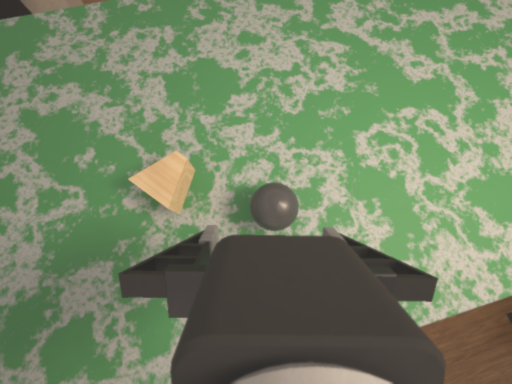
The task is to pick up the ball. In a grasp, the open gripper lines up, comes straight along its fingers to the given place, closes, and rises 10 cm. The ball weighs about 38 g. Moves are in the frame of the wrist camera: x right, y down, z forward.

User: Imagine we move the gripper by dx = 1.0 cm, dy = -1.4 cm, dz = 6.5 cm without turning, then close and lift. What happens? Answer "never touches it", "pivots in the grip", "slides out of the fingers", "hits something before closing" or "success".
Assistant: success

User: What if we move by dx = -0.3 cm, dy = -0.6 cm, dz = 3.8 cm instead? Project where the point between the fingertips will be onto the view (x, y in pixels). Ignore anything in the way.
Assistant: [263, 219]

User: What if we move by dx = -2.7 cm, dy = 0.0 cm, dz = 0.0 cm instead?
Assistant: [231, 234]

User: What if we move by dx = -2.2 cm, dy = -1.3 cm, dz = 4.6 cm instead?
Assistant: [242, 210]

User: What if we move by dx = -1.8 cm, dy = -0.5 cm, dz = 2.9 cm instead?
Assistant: [246, 222]
